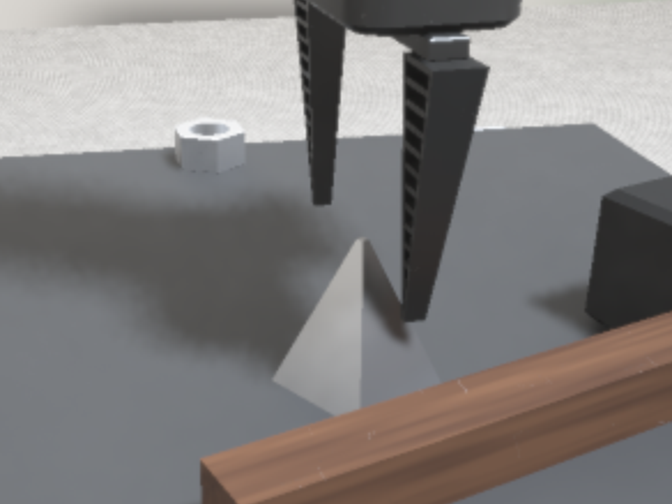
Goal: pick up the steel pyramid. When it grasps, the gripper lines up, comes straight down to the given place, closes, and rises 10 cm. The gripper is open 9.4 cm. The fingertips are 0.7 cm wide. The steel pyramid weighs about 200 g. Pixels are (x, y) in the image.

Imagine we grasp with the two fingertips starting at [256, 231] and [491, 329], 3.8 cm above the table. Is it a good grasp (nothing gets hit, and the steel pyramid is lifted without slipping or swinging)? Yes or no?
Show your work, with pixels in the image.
Way in: clear.
The fingers overlap it by 1.2 cm from their tips.
Width at the pads: 1.0 cm
Once gripped, the pads press on it about 20° from head-on.
Weight: about 200 g
Center of mass: [358, 345], 0.0 cm horizontally from the middle of where it's gripped
The pads can hold that.
Answer: Yes
